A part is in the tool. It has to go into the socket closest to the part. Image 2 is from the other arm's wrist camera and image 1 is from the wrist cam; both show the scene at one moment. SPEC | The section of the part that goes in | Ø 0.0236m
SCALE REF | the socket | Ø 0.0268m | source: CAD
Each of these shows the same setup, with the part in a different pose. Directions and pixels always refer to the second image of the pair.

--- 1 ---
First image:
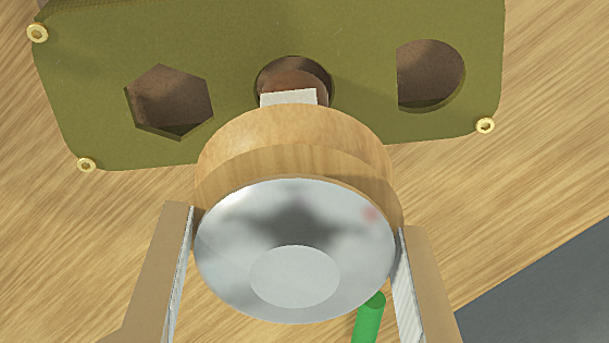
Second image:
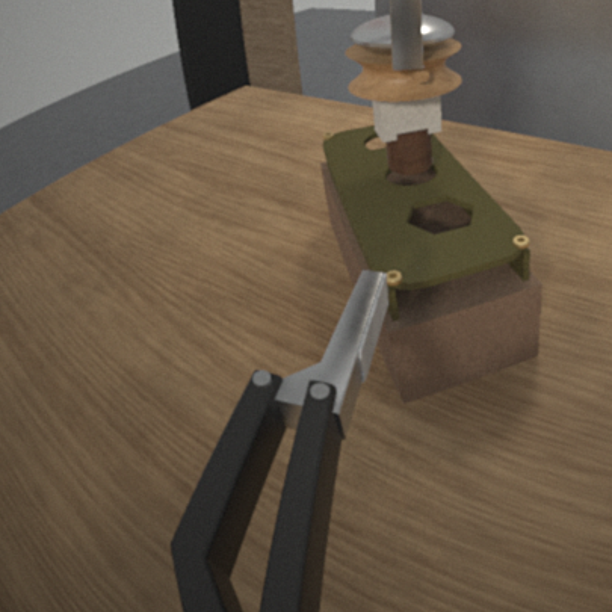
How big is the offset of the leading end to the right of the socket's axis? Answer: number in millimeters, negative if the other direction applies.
0

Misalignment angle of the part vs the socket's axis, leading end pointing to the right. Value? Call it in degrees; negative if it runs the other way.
0
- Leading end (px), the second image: [410, 164]
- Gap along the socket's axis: 4 mm

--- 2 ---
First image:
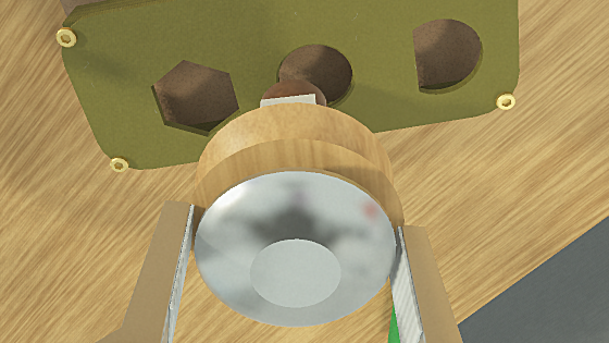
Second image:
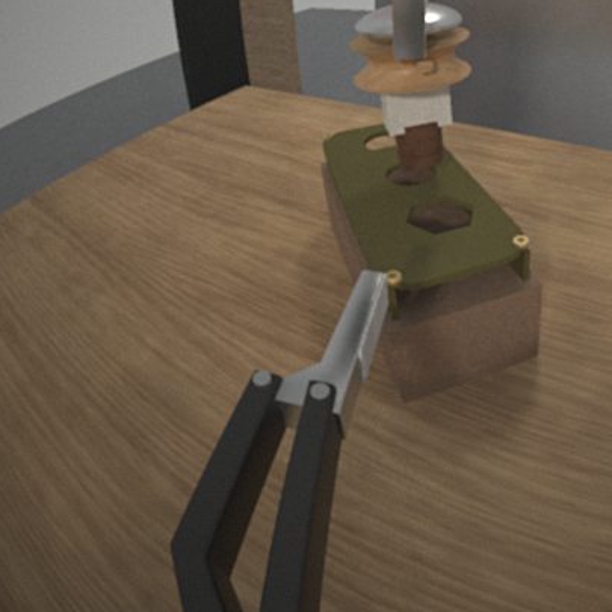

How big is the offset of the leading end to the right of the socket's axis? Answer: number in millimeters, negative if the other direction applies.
6

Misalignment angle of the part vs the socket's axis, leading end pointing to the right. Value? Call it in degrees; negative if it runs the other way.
2
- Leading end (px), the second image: [421, 159]
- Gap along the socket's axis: 11 mm

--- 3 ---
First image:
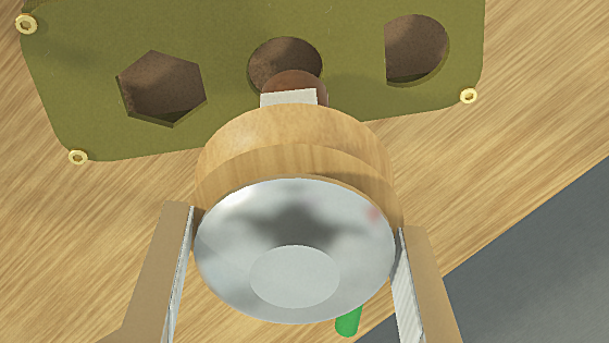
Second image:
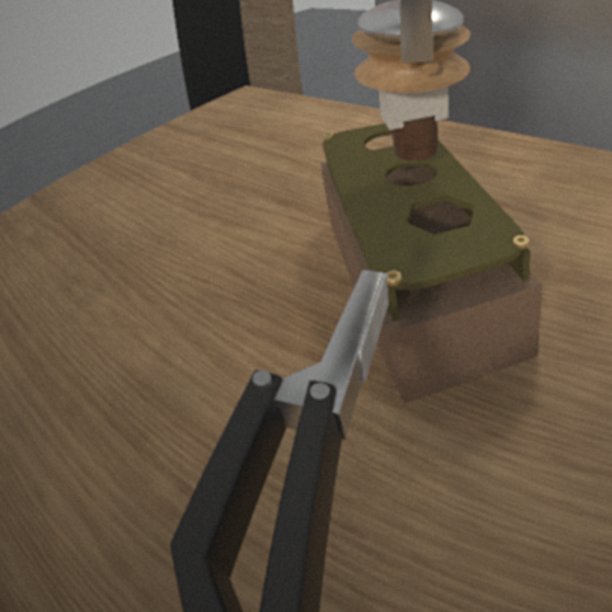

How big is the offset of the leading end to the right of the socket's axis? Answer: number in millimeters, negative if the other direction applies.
3

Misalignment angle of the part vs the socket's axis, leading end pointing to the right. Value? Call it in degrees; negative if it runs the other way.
0
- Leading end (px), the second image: [415, 149]
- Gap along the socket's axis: 12 mm

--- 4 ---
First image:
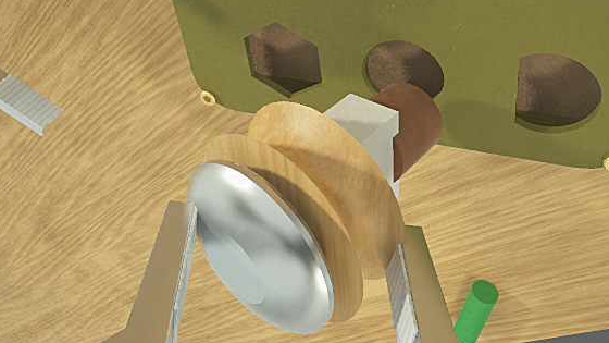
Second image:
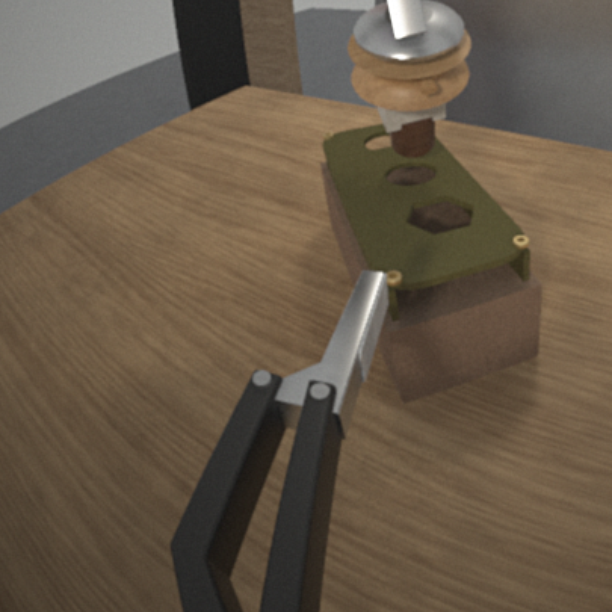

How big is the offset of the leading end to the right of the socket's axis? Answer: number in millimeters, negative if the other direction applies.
2

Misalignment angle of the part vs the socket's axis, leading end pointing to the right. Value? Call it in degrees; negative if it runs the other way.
-1
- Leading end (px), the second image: [413, 142]
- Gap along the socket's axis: 14 mm
